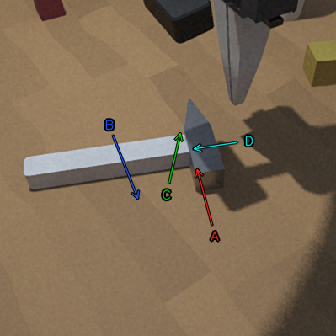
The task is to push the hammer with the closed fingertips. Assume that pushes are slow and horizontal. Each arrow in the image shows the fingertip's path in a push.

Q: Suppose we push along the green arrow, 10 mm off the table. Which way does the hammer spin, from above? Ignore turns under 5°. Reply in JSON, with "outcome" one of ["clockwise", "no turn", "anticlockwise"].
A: {"outcome": "clockwise"}
